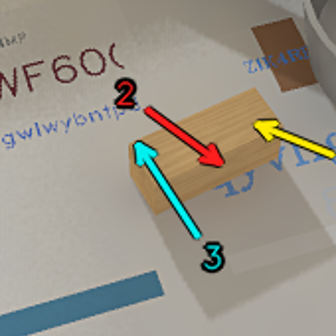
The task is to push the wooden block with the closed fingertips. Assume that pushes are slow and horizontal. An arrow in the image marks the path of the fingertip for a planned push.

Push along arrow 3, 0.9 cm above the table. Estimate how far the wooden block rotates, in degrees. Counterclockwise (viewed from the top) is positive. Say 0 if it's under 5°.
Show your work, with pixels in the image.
The push goes from (197, 235) to (138, 145).
In the image, it goes mostly up.
The center of mass is at (205, 150). Projected to the push's height, it's at (205, 155).
The push's line passes left of the center of mass.
Pushing up, left of the center of mass, turns it clockwise.
Answer: -55
